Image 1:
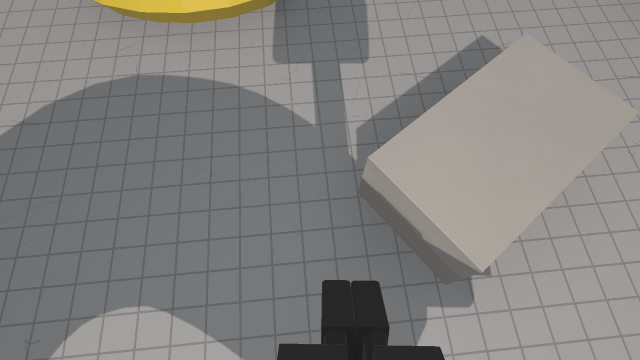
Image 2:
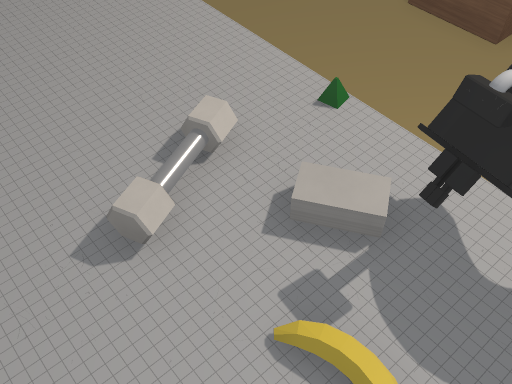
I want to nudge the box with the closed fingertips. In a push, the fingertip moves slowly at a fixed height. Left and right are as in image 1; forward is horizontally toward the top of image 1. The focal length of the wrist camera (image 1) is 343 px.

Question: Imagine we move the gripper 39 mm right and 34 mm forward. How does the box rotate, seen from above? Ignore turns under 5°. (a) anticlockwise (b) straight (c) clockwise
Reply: b

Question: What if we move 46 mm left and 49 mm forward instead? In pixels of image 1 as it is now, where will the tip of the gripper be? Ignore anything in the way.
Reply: (224, 168)

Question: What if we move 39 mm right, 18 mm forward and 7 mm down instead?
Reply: (453, 253)
